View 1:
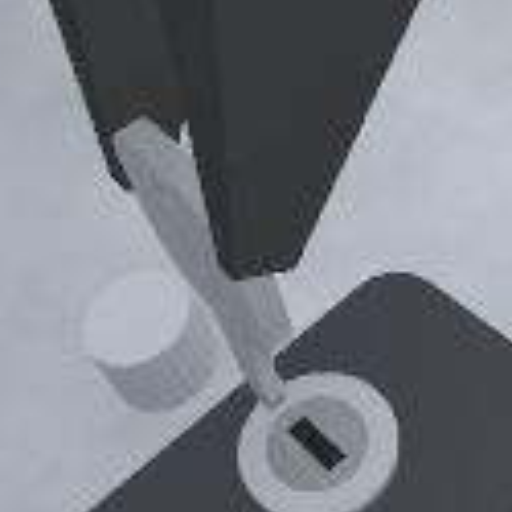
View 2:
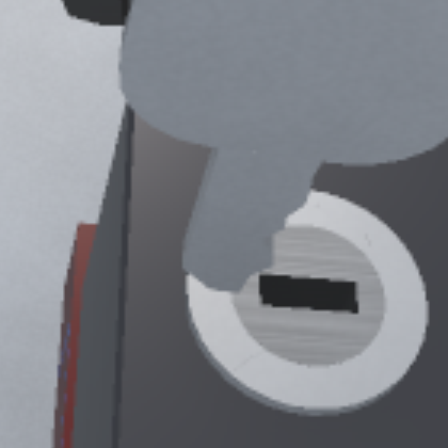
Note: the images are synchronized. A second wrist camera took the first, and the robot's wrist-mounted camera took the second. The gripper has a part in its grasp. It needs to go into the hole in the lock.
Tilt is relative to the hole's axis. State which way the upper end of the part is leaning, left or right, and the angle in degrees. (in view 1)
Right, 2.3 degrees
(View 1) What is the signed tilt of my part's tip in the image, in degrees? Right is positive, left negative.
-2.3°
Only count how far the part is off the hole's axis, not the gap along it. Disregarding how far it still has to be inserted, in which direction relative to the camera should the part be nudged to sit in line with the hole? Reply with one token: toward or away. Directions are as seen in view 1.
toward
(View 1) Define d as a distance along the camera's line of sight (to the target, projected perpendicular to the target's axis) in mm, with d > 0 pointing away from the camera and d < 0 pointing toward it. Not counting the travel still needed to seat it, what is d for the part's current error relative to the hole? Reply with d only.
7.9
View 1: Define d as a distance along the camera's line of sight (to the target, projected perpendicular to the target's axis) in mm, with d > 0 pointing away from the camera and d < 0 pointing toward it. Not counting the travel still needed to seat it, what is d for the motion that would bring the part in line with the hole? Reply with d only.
-7.9
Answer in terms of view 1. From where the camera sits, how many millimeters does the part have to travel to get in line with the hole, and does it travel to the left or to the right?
2.7 mm, to the right
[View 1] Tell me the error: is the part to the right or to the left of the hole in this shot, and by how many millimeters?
To the left, 2.7 millimeters
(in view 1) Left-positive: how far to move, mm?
-2.7 mm
